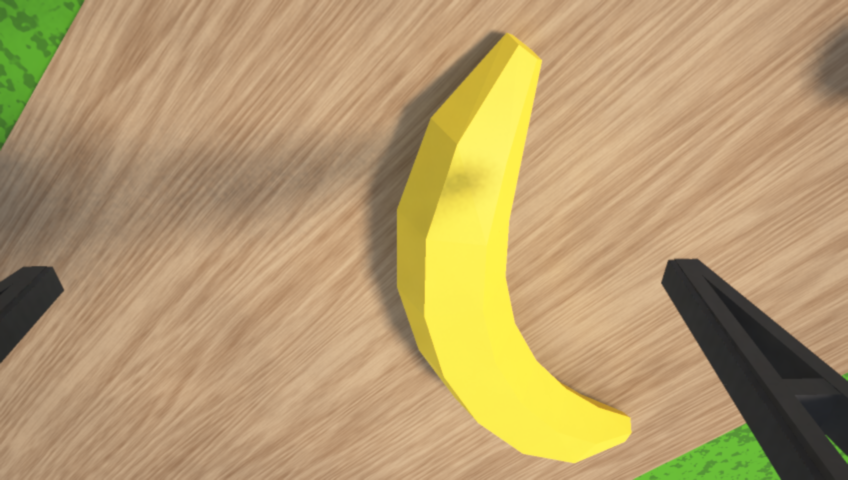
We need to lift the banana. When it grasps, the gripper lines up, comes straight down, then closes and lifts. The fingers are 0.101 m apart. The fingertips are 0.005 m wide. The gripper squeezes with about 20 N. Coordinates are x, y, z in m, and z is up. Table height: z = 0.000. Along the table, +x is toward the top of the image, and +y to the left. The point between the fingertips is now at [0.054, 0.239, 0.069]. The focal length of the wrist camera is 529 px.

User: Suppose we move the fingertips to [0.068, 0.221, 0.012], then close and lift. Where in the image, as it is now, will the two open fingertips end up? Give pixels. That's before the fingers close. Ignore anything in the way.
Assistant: [243, 87] and [661, 82]

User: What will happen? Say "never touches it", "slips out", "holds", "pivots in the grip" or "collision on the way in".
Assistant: slips out

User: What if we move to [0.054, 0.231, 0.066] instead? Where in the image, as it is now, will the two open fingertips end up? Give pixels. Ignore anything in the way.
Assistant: [115, 269] and [705, 262]

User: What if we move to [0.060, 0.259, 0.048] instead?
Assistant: [6, 189] and [526, 183]
